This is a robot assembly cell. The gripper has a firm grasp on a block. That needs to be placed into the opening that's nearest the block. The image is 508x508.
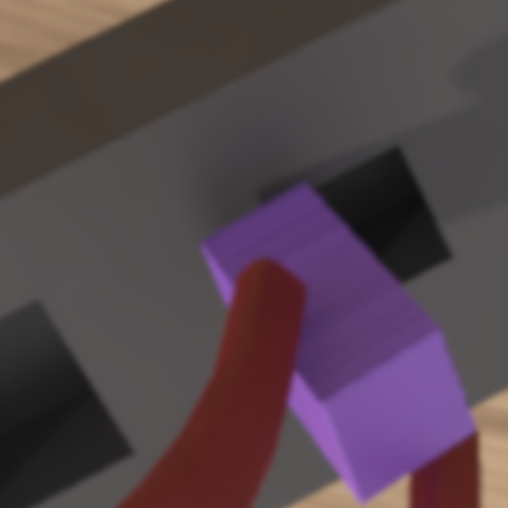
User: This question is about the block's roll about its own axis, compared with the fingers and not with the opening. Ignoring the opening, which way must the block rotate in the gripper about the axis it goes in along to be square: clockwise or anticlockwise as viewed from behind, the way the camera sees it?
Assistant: anticlockwise
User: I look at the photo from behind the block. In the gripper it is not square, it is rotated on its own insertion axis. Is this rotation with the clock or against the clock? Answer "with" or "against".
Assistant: with
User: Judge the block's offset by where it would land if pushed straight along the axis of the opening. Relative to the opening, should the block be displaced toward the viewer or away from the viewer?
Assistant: Away from the viewer
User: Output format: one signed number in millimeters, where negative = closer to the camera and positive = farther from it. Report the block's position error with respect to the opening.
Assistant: -4
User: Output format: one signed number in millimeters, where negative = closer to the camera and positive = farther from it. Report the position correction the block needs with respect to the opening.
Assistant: 4
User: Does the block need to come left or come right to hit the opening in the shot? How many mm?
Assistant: Right, 11 mm
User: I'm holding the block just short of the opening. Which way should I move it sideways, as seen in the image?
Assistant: Right.
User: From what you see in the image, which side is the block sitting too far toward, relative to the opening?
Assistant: The left
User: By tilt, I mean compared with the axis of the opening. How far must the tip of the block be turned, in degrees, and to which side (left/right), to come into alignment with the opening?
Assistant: 13 degrees, right
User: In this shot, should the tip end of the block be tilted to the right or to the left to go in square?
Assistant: It should be tilted to the right.
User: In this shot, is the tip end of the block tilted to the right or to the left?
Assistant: It's tilted to the left.
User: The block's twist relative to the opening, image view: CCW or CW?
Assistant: CW
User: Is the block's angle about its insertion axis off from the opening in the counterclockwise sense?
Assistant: No.
